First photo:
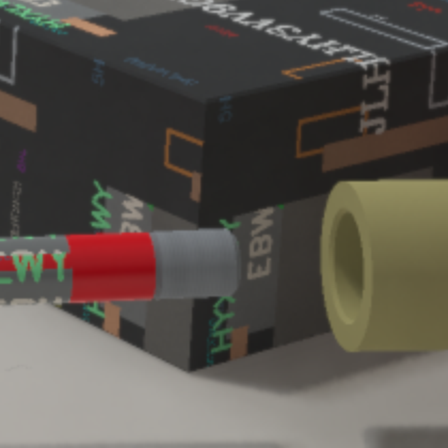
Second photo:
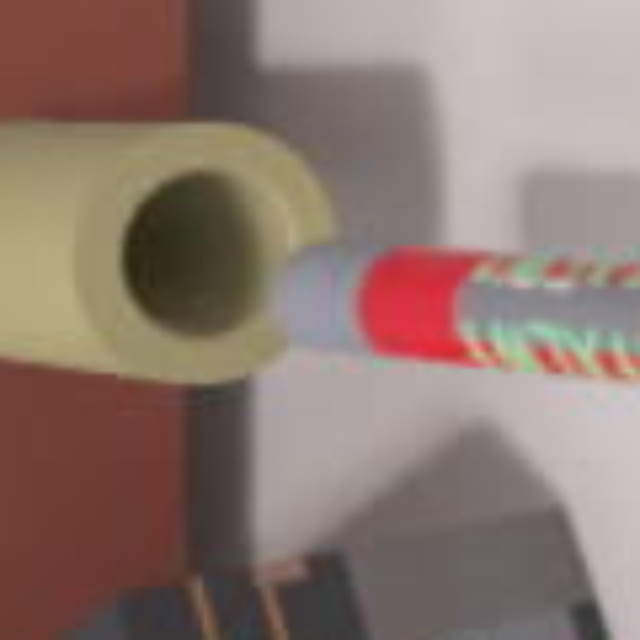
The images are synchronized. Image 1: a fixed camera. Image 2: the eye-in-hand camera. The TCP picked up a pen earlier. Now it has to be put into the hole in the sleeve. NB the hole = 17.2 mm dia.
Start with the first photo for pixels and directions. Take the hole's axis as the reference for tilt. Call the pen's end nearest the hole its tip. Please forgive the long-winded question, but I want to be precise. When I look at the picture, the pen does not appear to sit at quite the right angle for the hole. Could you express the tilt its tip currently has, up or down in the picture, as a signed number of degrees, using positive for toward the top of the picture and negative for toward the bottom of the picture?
+2°
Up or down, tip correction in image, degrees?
Down 2°
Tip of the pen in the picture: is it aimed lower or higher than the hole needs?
higher
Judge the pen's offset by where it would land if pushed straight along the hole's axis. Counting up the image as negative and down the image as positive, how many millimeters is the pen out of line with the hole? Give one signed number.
-0.8 mm
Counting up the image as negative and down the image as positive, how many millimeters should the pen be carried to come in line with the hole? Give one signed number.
+0.8 mm
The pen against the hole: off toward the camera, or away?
away
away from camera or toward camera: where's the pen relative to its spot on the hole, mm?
away from camera, 3.2 mm
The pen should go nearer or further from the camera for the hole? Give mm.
Nearer, 3.2 mm.
